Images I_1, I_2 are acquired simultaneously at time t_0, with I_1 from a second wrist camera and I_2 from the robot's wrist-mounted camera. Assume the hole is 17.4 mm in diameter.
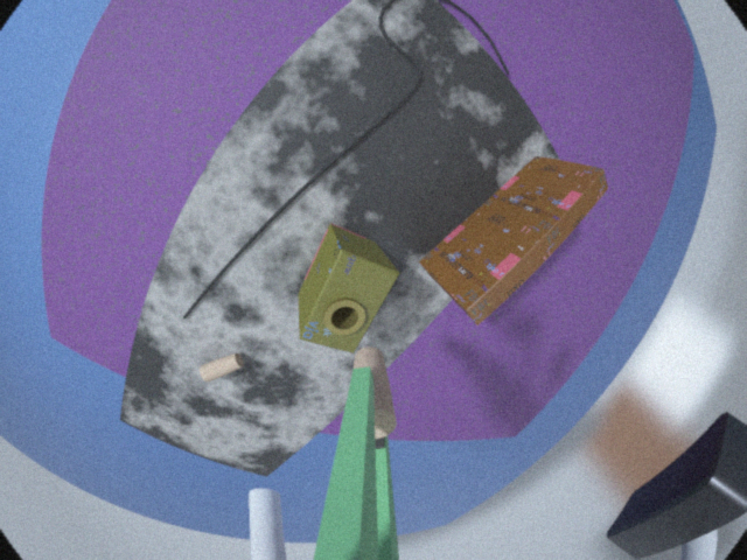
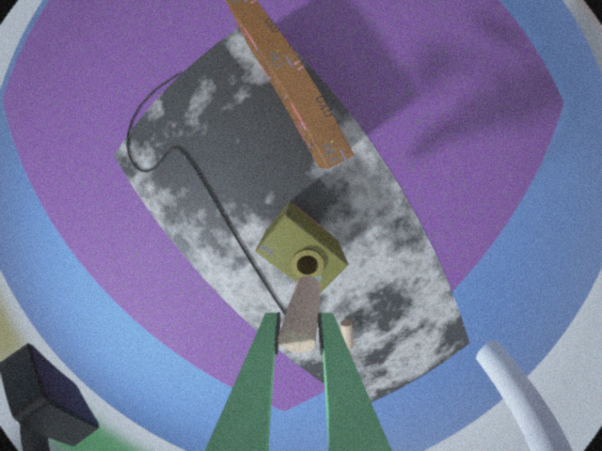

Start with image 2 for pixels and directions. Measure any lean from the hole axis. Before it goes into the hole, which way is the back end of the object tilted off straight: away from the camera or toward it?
The back end is tilted 9° away from the camera.
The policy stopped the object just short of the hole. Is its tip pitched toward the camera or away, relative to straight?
Its tip is pitched toward the camera.
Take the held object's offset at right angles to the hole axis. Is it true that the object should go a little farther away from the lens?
Yes
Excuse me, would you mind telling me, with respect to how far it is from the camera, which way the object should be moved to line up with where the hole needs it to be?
Farther from the camera
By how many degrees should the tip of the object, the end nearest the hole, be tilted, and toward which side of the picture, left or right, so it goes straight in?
9° to the left
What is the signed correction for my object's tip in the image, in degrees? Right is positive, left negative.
-9°
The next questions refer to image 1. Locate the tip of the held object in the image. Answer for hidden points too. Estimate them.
[369, 358]
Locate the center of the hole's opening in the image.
[344, 318]
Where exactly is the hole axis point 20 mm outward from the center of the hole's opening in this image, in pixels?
[350, 337]
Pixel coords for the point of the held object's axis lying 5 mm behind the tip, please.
[369, 364]
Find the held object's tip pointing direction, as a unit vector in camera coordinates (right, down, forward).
[-0.04, -0.34, 0.94]
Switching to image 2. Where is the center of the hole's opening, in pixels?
[307, 265]
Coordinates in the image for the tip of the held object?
[308, 284]
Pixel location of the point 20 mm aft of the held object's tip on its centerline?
[303, 307]
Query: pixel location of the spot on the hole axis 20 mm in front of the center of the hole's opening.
[308, 277]
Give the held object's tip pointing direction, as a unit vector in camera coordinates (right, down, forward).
[0.16, -0.42, 0.89]
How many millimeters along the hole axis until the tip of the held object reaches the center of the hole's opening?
41.1 mm
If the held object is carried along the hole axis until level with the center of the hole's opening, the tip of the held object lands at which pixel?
[307, 258]
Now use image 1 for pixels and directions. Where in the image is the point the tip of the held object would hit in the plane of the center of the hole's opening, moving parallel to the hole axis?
[354, 315]
